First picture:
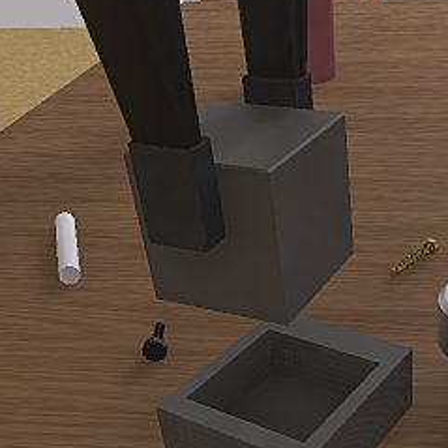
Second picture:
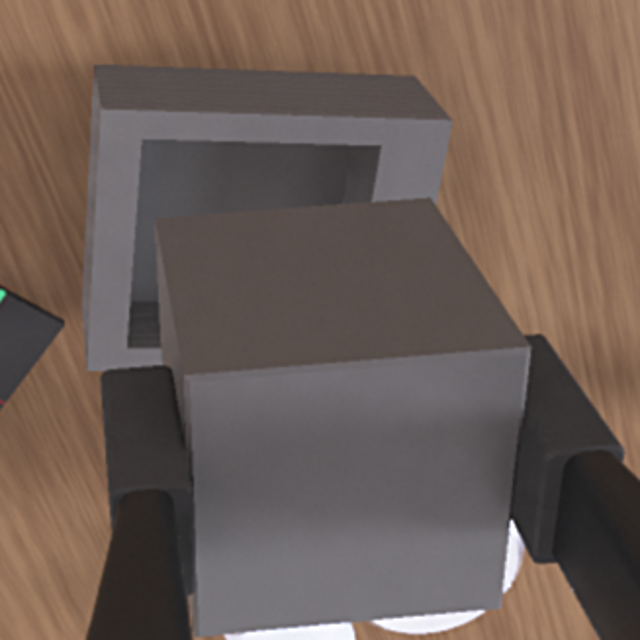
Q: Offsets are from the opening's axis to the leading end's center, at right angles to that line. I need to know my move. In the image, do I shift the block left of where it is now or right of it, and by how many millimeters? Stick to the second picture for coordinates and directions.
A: Left of it, 2.4 mm

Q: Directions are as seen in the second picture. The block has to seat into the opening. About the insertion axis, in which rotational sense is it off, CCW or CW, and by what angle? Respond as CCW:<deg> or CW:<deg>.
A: CCW:7

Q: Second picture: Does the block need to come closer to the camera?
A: No.
